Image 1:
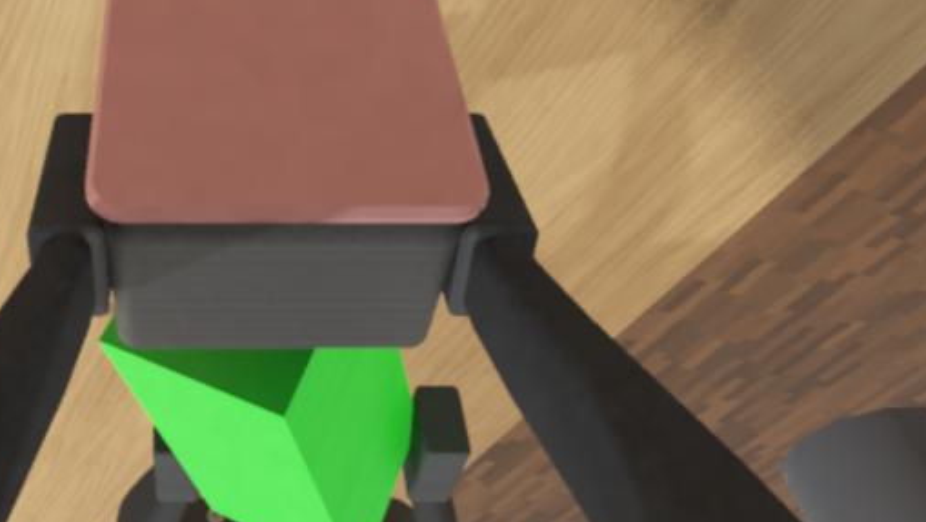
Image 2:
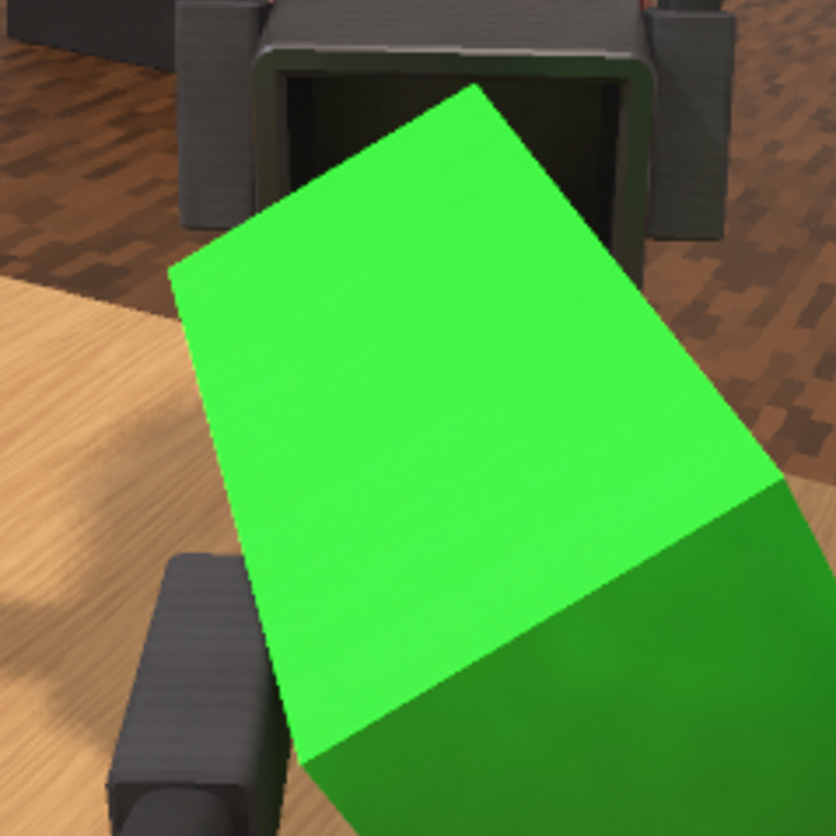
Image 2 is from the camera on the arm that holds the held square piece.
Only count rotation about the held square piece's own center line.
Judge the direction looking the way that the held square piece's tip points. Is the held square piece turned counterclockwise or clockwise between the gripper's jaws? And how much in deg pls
29 deg counterclockwise
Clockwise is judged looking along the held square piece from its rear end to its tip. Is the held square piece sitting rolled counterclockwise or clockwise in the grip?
counterclockwise
